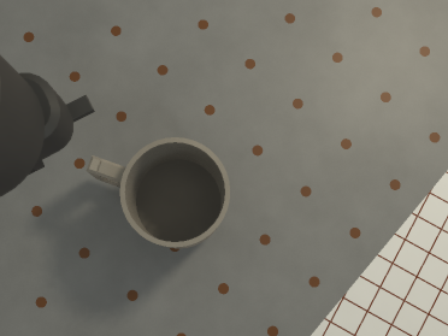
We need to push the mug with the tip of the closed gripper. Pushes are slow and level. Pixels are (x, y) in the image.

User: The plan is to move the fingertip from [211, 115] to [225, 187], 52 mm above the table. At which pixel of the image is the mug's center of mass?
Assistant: [169, 195]

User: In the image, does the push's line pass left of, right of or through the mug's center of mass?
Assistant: Right of it

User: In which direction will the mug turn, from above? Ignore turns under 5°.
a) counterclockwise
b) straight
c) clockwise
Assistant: c
